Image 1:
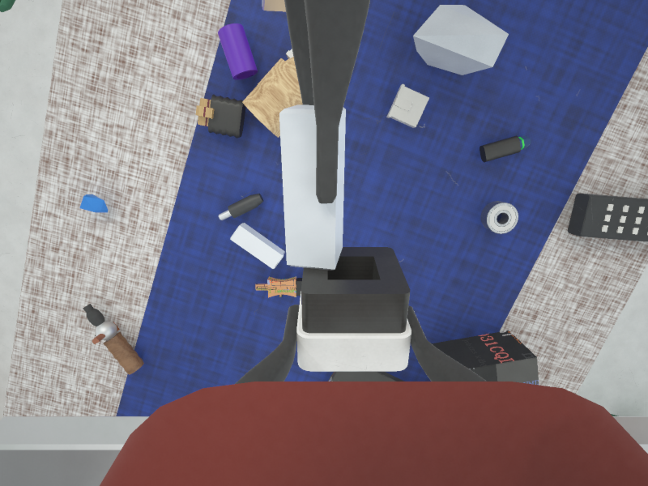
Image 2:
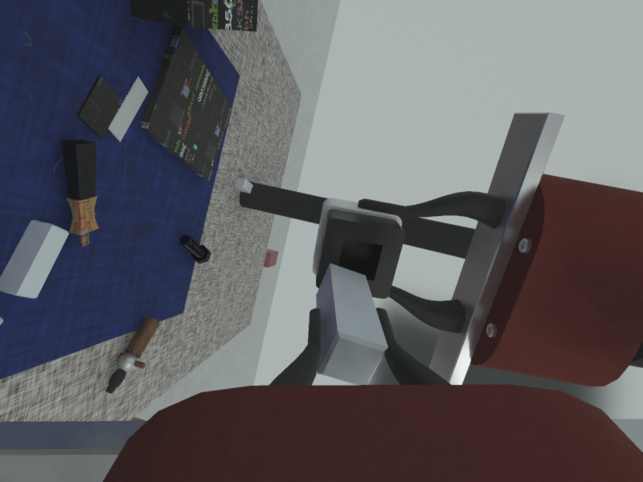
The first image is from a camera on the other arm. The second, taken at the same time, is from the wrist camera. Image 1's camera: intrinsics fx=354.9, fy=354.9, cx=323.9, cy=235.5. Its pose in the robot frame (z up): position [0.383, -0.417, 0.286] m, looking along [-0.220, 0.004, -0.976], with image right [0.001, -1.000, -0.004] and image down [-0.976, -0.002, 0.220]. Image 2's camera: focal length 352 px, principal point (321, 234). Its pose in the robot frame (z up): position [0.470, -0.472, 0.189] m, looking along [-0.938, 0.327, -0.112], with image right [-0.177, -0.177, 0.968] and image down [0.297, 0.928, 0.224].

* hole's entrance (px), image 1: (352, 267)
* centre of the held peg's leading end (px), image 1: (315, 258)
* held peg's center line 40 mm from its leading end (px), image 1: (314, 117)
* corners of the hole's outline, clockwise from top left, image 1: (327, 256), (373, 256), (380, 280), (327, 280)
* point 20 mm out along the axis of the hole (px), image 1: (354, 200)
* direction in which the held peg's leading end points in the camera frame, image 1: [0.00, 0.91, 0.41]
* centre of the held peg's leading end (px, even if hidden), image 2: (340, 284)
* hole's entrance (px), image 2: (359, 260)
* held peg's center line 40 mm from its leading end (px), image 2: (351, 356)
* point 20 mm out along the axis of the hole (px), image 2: (365, 286)
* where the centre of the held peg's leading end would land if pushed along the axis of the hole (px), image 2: (340, 283)
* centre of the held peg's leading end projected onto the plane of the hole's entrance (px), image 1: (315, 259)
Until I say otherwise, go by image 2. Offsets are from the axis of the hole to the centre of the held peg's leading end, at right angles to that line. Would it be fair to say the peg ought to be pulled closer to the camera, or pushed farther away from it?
pulled
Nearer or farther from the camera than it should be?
farther
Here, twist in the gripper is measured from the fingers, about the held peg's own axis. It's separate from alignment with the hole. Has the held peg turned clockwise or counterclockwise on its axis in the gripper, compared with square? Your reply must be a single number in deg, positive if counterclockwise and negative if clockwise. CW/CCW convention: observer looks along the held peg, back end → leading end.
-21
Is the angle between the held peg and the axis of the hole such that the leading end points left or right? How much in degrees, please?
left, 1°
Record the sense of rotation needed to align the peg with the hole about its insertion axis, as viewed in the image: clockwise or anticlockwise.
anticlockwise
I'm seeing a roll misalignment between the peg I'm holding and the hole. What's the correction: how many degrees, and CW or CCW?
11° CCW
